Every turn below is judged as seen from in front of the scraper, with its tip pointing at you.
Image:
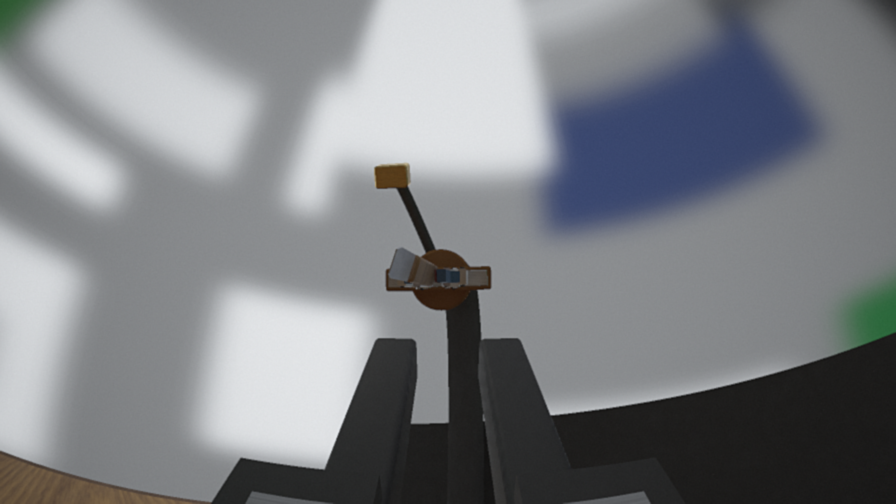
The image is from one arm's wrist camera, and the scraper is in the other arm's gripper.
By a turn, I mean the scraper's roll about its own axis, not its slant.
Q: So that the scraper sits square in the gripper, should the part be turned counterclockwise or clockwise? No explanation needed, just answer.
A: counterclockwise
